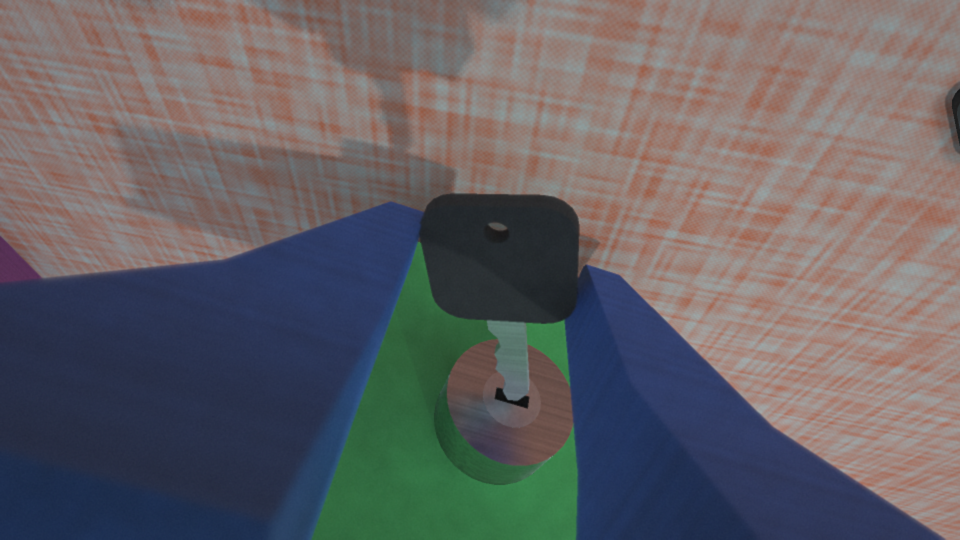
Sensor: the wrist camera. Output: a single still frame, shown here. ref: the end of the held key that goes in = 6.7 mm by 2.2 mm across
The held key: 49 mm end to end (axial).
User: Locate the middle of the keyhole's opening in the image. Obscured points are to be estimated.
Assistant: [512, 397]
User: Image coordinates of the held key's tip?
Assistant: [513, 395]
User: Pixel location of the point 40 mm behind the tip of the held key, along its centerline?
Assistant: [499, 247]
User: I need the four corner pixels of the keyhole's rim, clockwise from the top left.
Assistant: [496, 386], [529, 396], [527, 409], [494, 399]
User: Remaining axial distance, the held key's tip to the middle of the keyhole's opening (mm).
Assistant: 2 mm
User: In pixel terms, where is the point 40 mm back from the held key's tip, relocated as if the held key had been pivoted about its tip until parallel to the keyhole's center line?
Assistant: [594, 290]
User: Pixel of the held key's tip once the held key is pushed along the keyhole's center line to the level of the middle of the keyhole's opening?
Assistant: [511, 398]
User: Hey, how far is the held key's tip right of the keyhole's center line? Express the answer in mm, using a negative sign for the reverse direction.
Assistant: 0
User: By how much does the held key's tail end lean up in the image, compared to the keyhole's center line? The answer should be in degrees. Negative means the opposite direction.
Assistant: 11
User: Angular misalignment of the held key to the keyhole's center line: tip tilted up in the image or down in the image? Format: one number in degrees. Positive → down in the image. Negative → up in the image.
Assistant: 11
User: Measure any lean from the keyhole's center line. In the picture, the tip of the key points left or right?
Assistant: right
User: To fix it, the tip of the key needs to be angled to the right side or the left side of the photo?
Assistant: It needs to be angled to the left side.
